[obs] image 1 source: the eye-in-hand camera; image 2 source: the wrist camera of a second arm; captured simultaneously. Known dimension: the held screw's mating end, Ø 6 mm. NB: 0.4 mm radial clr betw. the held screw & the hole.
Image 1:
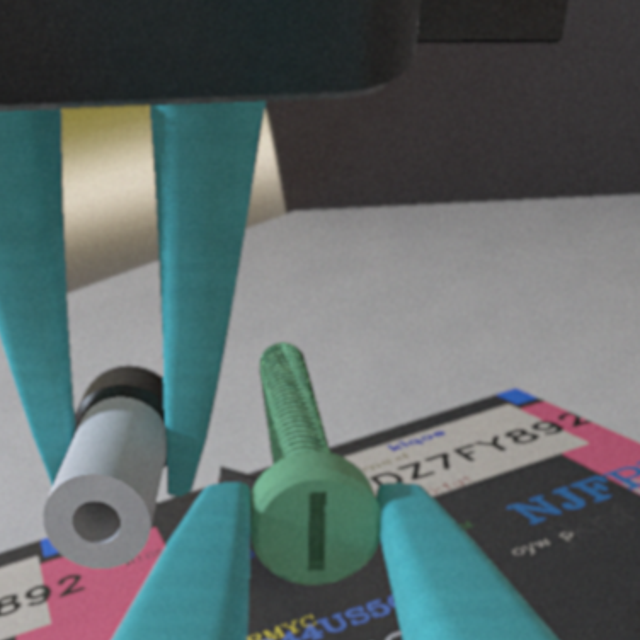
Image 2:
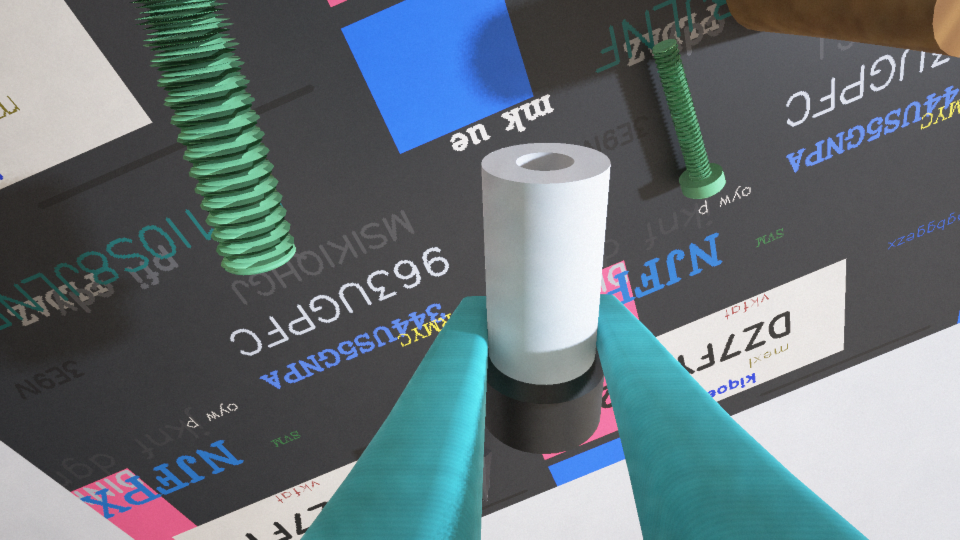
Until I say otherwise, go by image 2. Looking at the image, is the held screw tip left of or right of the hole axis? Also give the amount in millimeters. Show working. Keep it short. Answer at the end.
Leading end at (260, 259), hole at (545, 161)
Gap along the axis ≈ 0.3 mm
Pushed straight in, it lands at (261, 262)
Its miss has a component of 282.1 px left
Scale that way ≈ 9.96 px/mm
Offset = 282.1 / 9.96 = 28.3 mm
Answer: Left, 28.3 mm
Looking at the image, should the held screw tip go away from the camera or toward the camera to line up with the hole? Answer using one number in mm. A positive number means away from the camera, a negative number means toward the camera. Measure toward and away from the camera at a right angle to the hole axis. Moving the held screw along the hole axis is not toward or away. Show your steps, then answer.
Image 2: leading end at (260, 259), hole at (545, 161)
Image 1: leading end at (281, 363), hole at (96, 522)
Let g be the gap along the axis, d the offset away from image 2's camera, and s the offset to the right in image 2
s ≈ -28.3 mm
In image 2 it looks -7.8 mm out along the axis: 0.95 g + 0.3 d + 0.07 s = -7.8
In image 1 it looks -26.2 mm out along the axis: 0.52 g + 0.76 d + 0.39 s = -26.2
Solving: g = 0.2 mm, d = -20.1 mm
Answer: +20.1
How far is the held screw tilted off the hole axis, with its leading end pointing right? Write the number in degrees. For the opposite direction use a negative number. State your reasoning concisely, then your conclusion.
Leading end at (260, 259)
10 mm back along its center line: (222, 139)
If it were straight, that would be at (229, 139)
The difference has a component of 6.9 px left
At about 13.97 px/mm, that's 6.9 / 13.97 = 0.5 mm
Its tail end leans asin(0.5 / 10) = 3° that way, so its leading end points right
Answer: +3
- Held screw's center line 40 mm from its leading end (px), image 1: (314, 518)
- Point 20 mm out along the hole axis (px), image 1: (69, 605)
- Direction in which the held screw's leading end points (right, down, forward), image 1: [0.01, -0.41, 0.91]
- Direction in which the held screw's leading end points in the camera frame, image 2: [0.09, 0.87, 0.48]
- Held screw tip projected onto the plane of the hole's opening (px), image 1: (281, 362)
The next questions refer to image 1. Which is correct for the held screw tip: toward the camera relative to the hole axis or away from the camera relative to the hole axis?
Toward
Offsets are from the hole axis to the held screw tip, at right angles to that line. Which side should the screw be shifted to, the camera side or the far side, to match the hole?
The far side, 27.9 mm.
